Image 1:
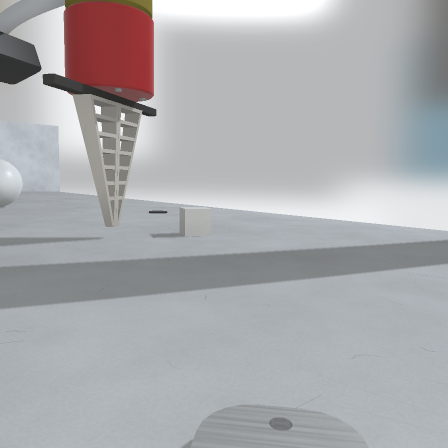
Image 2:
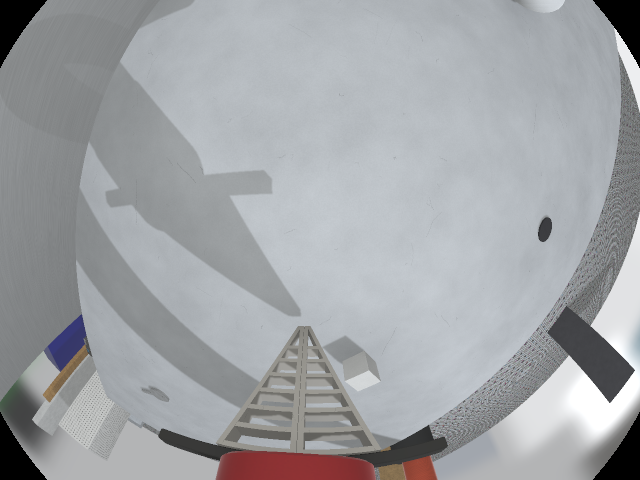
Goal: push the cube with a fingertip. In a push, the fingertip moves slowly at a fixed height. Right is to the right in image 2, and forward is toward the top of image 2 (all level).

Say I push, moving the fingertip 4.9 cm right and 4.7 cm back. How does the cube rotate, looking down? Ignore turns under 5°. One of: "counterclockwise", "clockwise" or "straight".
clockwise

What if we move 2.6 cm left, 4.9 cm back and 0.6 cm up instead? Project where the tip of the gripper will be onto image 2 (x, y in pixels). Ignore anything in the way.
(274, 375)

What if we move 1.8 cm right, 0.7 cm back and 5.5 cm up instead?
(335, 402)

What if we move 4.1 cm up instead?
(301, 375)

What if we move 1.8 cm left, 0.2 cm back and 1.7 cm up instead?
(275, 347)
